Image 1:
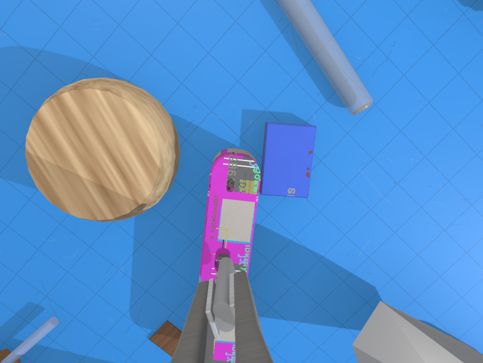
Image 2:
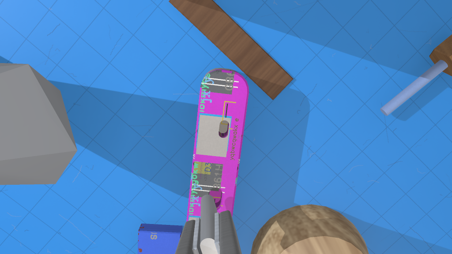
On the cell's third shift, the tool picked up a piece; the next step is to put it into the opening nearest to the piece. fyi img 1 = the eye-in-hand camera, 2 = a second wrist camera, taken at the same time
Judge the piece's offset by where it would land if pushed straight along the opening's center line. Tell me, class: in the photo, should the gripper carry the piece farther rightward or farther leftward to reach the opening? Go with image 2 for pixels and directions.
It should carry it farther rightward.

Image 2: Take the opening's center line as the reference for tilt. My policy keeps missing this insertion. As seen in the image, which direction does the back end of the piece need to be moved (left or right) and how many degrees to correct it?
Left, 2 degrees

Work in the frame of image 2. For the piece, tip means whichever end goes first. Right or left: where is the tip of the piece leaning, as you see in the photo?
left

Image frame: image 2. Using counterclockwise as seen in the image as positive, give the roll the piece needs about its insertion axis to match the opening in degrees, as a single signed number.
-22

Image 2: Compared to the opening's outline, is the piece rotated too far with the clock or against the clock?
against
